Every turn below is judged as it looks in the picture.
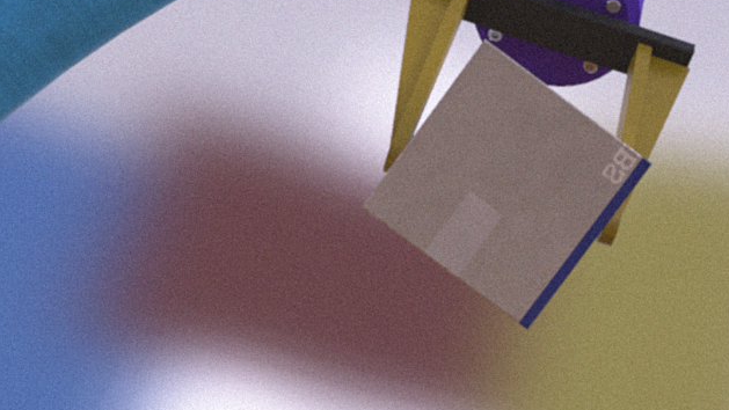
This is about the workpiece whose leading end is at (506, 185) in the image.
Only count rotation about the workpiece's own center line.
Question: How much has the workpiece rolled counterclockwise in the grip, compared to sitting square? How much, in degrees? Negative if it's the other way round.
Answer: -18
